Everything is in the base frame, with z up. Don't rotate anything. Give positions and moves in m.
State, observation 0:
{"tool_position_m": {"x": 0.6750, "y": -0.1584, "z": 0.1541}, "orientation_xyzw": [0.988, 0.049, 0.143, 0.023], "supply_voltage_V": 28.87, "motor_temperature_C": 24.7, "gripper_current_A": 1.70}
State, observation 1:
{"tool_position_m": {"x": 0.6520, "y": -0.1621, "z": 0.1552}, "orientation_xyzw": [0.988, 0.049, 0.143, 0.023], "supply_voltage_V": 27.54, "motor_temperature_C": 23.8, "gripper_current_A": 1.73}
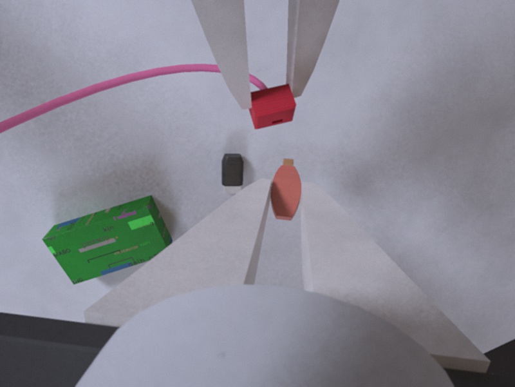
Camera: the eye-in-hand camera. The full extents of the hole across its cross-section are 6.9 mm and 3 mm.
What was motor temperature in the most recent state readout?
23.8 C

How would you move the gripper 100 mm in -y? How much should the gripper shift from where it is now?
{"x": 0.0000, "y": -0.1000, "z": 0.0000}
